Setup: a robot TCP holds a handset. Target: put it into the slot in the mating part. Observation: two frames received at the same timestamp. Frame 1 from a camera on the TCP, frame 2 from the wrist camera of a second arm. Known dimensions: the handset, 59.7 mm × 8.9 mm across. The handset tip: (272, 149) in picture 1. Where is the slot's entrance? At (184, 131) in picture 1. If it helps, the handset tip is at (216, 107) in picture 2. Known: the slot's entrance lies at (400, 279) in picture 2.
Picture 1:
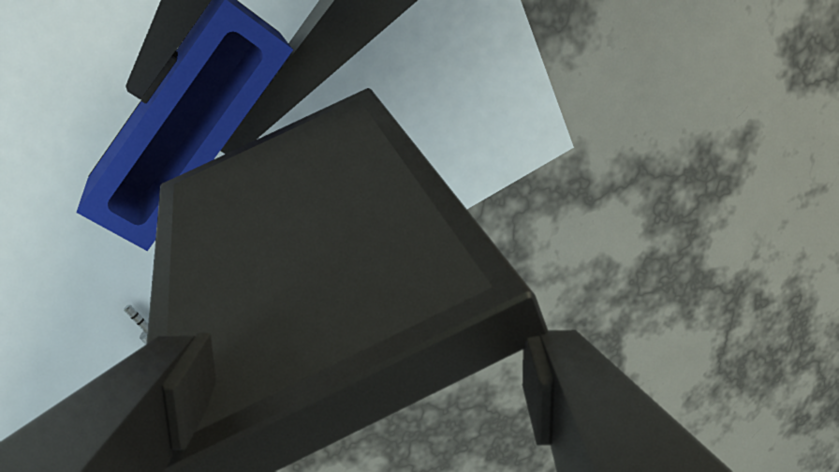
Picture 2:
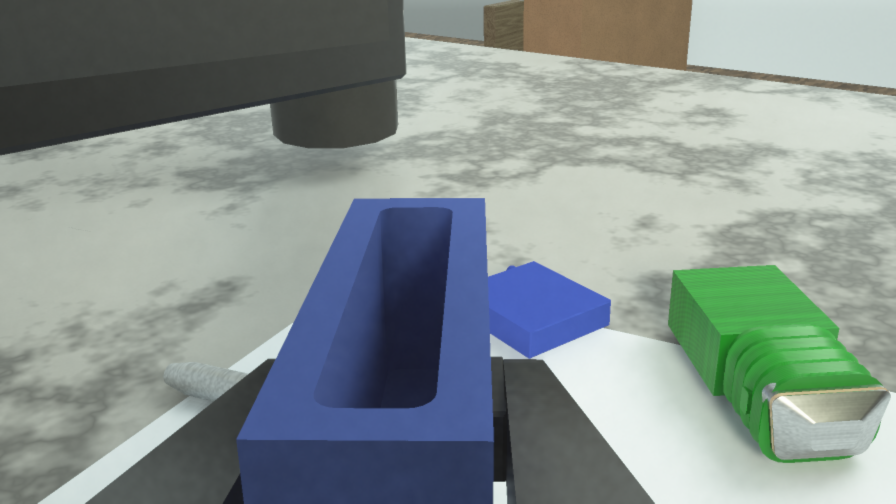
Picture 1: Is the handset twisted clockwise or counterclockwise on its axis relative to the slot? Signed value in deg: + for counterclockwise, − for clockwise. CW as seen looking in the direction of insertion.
-29

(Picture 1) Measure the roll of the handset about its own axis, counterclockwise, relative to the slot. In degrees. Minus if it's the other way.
-29

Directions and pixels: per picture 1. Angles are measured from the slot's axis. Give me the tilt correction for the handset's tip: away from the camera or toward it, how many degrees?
Away from the camera, 3°

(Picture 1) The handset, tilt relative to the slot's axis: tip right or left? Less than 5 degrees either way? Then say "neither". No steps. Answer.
neither

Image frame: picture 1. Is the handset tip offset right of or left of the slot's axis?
right

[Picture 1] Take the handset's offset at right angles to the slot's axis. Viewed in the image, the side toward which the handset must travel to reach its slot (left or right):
Left

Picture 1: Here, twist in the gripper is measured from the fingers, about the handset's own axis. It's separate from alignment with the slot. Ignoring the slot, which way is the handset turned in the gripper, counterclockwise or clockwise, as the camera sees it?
It's turned counterclockwise in the gripper.

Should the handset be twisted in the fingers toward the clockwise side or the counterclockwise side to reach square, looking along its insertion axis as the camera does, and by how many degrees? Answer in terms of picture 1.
the clockwise side, 20 degrees
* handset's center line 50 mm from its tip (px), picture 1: (296, 230)
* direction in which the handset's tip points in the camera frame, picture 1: [-0.26, -0.42, 0.87]
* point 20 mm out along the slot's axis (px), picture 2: (395, 125)
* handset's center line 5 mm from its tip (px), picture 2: (210, 57)
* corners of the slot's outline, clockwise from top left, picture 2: (381, 207), (453, 207), (435, 408), (308, 408)
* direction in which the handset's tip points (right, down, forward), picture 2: [0.03, 0.95, 0.30]
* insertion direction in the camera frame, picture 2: [0.02, 0.94, 0.34]
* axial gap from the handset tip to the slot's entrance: 24.9 mm
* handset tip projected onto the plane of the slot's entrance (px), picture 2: (241, 327)
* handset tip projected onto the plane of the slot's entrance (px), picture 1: (263, 125)

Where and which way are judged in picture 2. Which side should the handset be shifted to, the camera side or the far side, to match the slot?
The far side, 10.5 mm.
